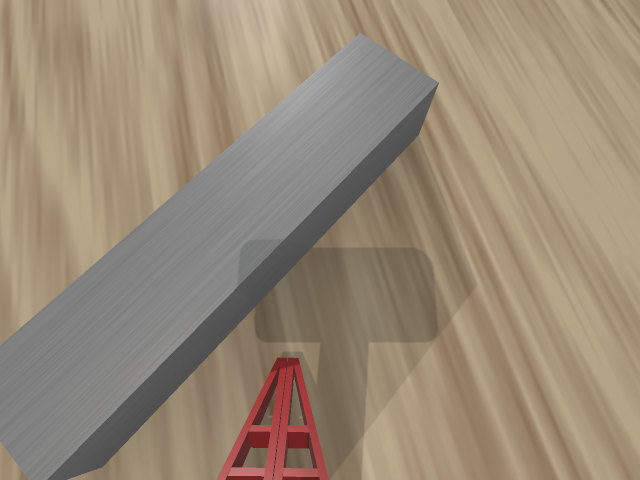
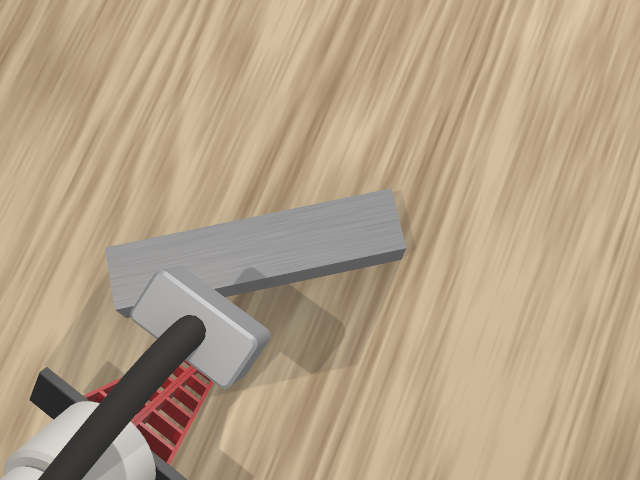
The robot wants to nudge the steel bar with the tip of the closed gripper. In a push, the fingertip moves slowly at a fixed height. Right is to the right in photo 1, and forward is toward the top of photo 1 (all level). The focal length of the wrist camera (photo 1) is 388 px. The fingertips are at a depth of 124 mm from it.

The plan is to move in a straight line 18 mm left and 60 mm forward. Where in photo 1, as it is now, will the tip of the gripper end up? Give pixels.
(245, 196)

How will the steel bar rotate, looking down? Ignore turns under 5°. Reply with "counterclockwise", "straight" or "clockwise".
straight
